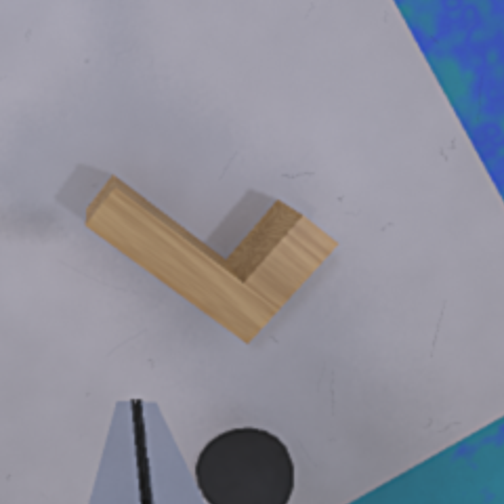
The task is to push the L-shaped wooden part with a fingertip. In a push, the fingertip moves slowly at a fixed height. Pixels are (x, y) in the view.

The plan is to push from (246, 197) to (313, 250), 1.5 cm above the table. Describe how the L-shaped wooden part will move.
It slides, and turns clockwise by about 35° (seen from above).

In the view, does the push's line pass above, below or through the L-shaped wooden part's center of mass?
Above it

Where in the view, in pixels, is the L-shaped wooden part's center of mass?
(208, 255)

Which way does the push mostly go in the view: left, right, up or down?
right
